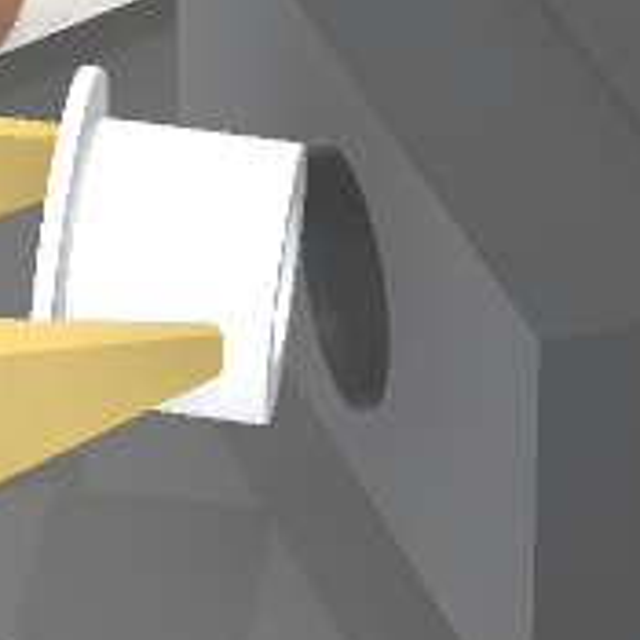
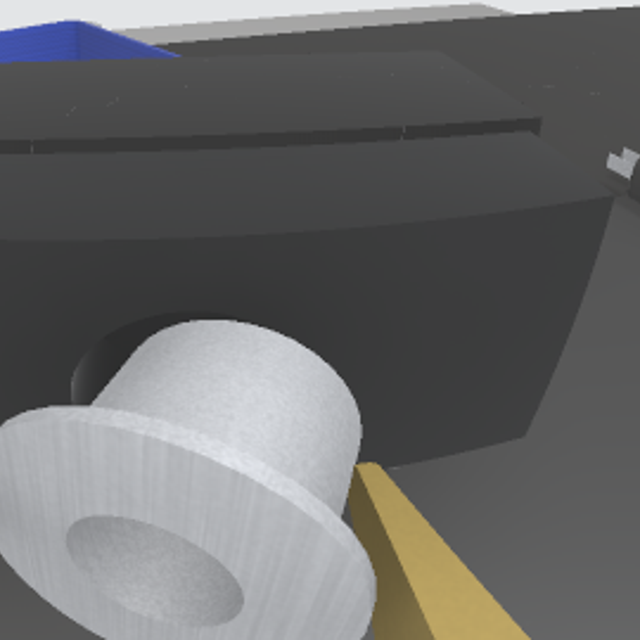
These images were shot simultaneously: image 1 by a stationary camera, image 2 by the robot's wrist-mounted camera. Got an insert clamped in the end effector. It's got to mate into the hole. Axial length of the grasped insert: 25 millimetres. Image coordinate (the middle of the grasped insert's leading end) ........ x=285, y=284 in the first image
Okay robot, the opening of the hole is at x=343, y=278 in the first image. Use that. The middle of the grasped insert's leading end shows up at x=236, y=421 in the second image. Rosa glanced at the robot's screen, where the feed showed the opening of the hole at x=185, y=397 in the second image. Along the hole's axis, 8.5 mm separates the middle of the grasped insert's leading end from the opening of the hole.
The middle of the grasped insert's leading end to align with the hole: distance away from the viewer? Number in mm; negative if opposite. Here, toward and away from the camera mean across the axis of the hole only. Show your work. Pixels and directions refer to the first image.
The first image: leading end at x=285, y=284, hole at x=343, y=278
The second image: leading end at x=236, y=421, hole at x=185, y=397
Let g be the gap along the axis, d the offset away from the first image's camera, and s the offset downward in the first image
s ≈ -0.4 mm
In the first image it looks 6.3 mm out along the axis: 0.96 g + 0.28 d = 6.3
In the second image it looks 5.9 mm across the axis (right is positive): -0.88 d + 0.47 s = 5.9
Solving: g = 8.6 mm, d = -6.9 mm
So: 6.9
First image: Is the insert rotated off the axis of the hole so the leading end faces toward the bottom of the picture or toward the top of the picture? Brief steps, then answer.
Leading end at x=285, y=284
20 mm back along its center line: x=103, y=260
If it were straight, that would be at x=108, y=313
The difference has a component of 53.7 px toward the top of the picture
At about 9.27 px/mm, that's 53.7 / 9.27 = 5.8 mm
Its tail end leans asin(5.8 / 20) = 17° that way, so its leading end points toward the bottom of the picture
So: down
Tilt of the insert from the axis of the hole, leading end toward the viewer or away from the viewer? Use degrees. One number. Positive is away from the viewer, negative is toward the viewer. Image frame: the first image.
-19
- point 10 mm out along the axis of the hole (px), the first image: x=256, y=292
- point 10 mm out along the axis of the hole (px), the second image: x=189, y=452
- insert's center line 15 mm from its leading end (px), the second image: x=190, y=508
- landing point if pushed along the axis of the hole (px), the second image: x=228, y=375
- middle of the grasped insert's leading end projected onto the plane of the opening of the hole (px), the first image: x=360, y=272
